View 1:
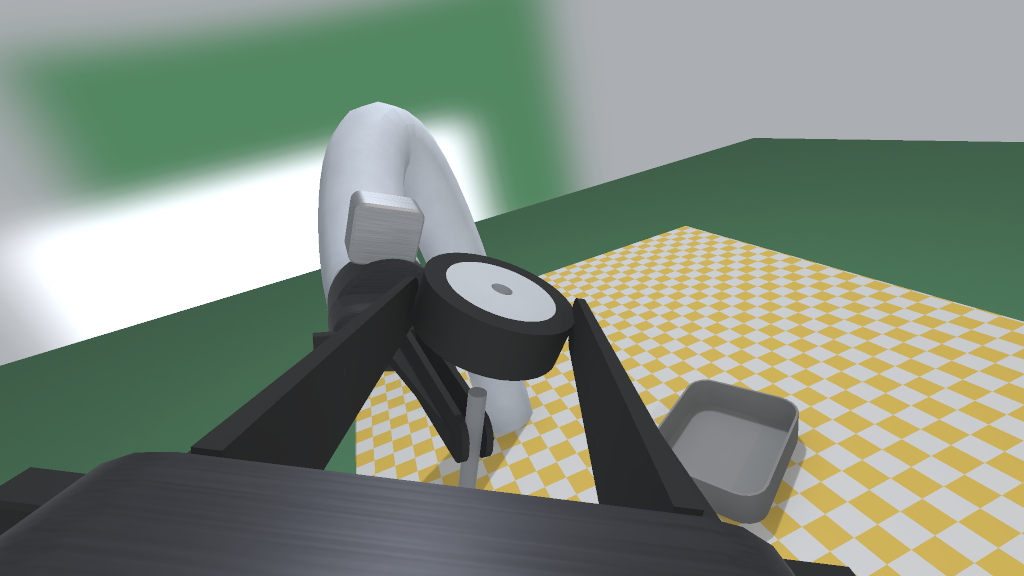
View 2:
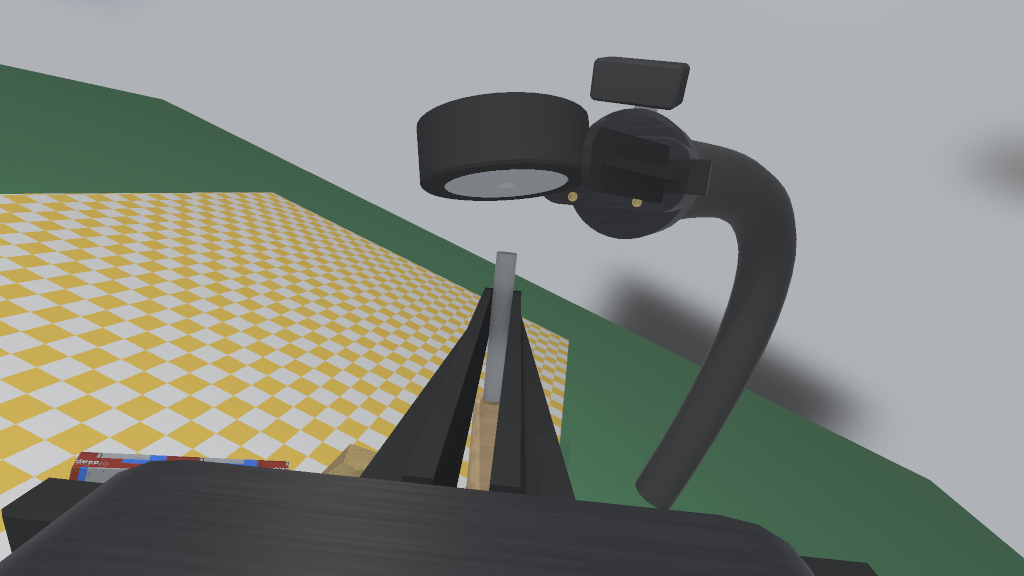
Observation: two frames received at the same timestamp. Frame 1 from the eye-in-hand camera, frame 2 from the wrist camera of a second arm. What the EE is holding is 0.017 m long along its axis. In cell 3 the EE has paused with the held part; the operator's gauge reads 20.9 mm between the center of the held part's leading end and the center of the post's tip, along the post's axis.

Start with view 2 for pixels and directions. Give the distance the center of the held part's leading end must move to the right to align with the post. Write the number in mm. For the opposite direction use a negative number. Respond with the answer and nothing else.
2.2
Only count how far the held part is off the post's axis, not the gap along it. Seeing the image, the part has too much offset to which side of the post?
The left
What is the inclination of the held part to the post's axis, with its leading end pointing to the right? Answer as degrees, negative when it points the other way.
9
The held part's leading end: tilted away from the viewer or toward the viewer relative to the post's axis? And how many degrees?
Toward, 10°
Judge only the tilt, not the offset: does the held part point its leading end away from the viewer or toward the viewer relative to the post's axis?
Toward
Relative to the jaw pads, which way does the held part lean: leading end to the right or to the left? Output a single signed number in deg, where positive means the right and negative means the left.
13
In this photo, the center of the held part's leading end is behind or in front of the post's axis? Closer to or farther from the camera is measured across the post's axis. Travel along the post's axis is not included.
In front
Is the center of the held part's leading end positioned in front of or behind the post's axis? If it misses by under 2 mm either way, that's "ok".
In front
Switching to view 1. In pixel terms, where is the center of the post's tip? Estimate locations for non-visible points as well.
(477, 392)
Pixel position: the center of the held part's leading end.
(485, 332)
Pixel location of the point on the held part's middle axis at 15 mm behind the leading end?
(499, 295)
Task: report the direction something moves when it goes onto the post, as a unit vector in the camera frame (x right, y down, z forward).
[-0.13, 0.93, 0.34]
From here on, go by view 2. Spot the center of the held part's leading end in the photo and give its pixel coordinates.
(506, 185)
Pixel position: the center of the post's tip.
(506, 252)
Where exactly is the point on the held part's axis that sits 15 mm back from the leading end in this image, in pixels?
(503, 135)
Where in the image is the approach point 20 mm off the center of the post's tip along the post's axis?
(513, 189)
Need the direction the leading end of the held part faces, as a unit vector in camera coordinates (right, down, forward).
[0.06, 1.00, 0.02]
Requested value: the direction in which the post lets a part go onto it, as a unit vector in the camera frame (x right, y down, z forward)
[-0.10, 0.98, 0.18]
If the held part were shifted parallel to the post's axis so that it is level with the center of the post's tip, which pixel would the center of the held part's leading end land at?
(499, 253)
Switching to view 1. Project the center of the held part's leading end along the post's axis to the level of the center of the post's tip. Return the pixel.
(479, 385)
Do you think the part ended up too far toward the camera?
No
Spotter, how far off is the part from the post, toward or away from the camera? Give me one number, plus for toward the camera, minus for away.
-4.4 mm
